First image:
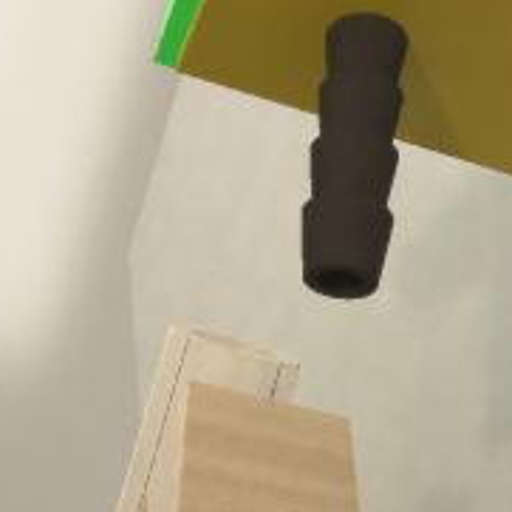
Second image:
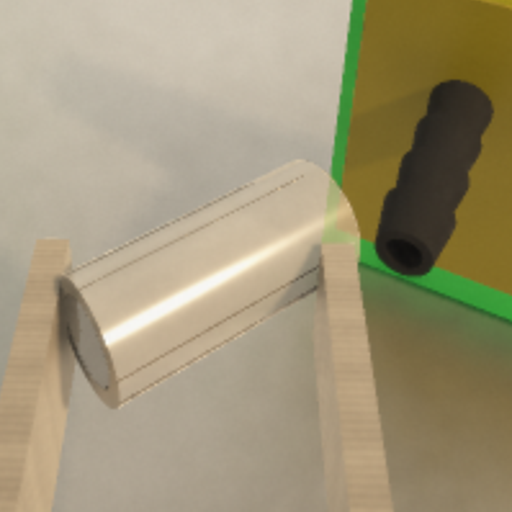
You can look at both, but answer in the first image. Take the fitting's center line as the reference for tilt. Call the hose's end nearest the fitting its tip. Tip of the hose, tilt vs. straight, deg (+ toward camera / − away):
29°
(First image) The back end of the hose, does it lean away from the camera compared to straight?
Yes
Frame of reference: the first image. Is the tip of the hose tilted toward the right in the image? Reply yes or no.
yes
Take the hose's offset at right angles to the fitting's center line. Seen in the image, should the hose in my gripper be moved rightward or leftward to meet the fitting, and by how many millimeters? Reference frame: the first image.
Rightward, 8 mm
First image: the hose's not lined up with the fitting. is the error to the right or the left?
to the left
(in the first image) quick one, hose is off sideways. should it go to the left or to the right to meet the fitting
to the right
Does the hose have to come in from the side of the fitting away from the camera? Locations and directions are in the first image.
Yes
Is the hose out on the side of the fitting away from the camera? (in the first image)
Yes
